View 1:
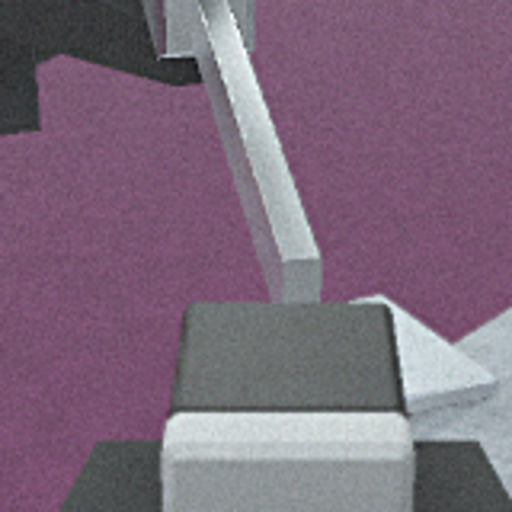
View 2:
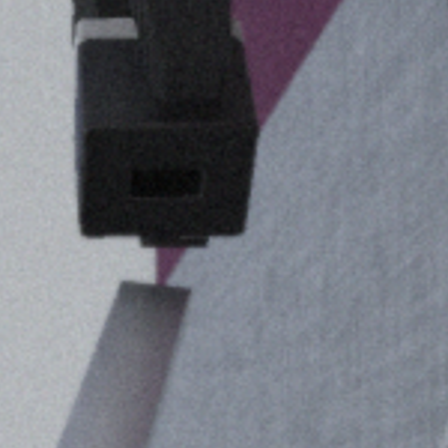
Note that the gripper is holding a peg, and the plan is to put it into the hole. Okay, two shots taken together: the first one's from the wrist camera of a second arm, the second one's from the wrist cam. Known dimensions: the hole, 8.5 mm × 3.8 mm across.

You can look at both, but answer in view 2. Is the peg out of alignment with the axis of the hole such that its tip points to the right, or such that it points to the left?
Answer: right
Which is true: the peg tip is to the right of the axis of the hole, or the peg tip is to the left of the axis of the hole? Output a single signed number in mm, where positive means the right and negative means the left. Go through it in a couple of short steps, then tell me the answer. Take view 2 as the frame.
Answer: Tip at x=155, y=298, hole at x=166, y=184
Gap along the axis ≈ 19.6 mm
Pushed straight in, it lands at x=144, y=192
Its miss has a component of 23.0 px to the left
Scale that way ≈ 8.43 px/mm
Offset = 23.0 / 8.43 = 2.7 mm
Answer: -2.7
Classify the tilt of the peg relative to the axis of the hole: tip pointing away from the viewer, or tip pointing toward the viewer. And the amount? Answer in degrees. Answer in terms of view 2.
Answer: away, 13°
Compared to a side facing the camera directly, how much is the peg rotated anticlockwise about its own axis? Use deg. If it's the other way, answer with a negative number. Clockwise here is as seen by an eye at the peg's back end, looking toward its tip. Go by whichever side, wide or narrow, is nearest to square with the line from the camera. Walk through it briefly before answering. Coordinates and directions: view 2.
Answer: Across its tip, its midline runs from x=119, y=293 to x=191, y=302
Square to the camera, that would run from x=120, y=286 to x=190, y=309
So it's rolled about 12° anticlockwise
Answer: +12
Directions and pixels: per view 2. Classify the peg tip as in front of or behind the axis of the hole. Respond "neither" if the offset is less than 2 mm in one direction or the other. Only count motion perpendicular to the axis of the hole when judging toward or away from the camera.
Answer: neither
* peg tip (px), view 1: x=301, y=297
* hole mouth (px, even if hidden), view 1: x=287, y=422
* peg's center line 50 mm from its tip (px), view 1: x=214, y=37
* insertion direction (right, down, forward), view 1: [0.00, 0.46, -0.89]
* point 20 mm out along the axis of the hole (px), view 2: x=179, y=291
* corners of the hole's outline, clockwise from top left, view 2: x=132, y=170, x=203, y=170, x=200, y=197, x=130, y=198
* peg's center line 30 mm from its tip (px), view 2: x=106, y=442
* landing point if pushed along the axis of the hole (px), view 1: x=303, y=392
